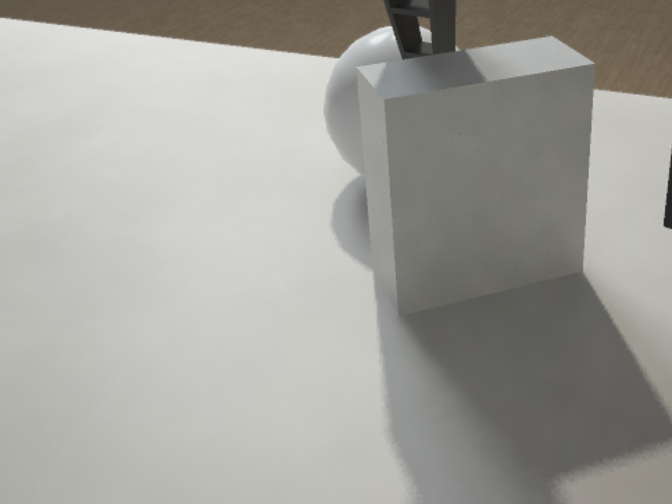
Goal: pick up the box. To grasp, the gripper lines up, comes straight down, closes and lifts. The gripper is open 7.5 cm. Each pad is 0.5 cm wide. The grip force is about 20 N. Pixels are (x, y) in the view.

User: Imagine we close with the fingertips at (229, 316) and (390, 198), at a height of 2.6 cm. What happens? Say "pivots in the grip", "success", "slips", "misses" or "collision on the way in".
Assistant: collision on the way in
